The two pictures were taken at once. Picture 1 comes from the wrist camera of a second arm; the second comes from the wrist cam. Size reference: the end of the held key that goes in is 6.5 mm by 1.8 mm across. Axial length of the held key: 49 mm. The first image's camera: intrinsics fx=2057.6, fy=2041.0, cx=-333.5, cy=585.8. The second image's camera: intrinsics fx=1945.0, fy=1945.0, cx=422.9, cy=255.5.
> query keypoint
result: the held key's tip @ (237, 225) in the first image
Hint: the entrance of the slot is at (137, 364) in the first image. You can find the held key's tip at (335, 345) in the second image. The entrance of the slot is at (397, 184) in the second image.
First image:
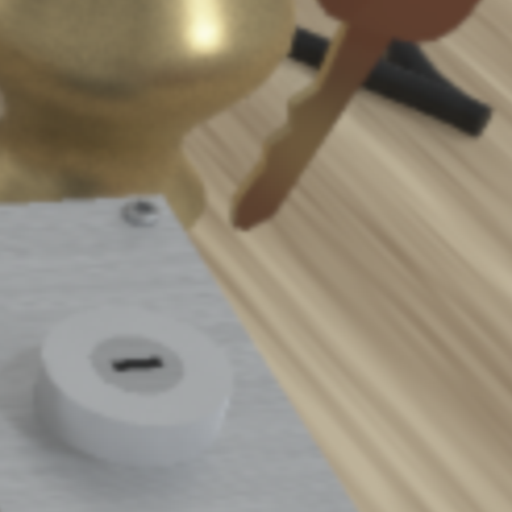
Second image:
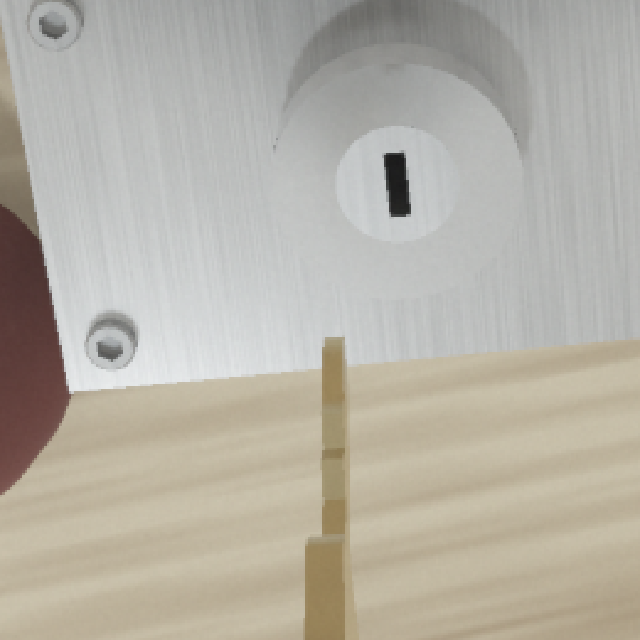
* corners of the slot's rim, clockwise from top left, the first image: (110, 361), (158, 357), (164, 367), (115, 371)
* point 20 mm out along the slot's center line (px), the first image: (170, 241)
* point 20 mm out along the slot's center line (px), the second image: (399, 261)
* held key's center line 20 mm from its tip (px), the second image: (335, 512)
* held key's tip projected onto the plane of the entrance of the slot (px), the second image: (340, 235)
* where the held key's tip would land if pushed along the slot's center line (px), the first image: (188, 391)

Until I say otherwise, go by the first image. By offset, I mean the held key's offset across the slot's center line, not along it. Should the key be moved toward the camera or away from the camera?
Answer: away from the camera

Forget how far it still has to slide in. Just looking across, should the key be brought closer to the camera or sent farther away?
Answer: farther away

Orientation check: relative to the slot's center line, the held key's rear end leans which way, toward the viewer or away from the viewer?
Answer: away

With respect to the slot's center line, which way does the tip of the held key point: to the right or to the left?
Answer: left

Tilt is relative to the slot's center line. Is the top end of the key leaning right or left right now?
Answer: Right

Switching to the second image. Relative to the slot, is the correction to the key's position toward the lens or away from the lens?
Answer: Toward the lens
